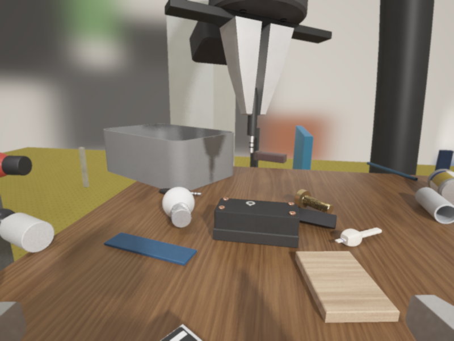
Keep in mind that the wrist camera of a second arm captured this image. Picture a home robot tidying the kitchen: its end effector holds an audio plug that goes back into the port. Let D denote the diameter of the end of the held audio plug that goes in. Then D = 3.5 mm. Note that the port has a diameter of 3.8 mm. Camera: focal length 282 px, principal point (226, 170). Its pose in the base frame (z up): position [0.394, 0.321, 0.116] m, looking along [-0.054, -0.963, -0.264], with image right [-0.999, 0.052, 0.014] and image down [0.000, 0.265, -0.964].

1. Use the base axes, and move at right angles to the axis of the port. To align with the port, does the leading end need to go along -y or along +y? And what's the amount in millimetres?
3 mm -y
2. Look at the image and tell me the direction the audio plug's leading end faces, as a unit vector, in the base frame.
[0.02, 0.10, -0.99]
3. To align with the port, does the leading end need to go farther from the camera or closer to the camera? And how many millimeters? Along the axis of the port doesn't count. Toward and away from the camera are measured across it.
Unclear from this view: somewhere between 1 mm farther and 11 mm farther. I'd look again from closer, or from another side.
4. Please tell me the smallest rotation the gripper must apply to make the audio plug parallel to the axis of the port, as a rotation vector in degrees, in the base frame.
[-6, 1, 0]
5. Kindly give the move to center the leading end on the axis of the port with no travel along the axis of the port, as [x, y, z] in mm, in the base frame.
[-1.6, -2.5, 0.0]
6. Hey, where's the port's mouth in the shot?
(250, 203)
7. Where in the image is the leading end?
(251, 152)
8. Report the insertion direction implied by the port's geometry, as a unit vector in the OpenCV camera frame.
[-0.01, 0.96, 0.26]
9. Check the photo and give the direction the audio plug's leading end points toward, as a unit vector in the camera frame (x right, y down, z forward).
[-0.03, 0.99, 0.16]
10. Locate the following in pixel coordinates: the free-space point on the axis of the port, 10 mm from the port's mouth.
(251, 192)
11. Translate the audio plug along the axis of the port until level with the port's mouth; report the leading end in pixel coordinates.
(249, 204)
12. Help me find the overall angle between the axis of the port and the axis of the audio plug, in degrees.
6
